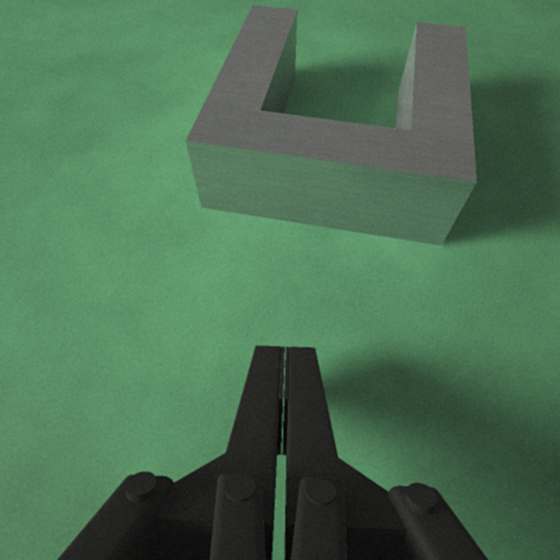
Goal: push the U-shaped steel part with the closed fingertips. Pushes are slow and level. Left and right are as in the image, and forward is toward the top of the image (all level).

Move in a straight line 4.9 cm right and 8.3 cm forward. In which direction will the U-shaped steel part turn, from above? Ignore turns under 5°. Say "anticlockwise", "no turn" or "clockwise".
anticlockwise

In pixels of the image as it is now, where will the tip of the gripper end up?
(411, 161)

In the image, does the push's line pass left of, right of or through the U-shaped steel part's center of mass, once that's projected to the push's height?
Right of it
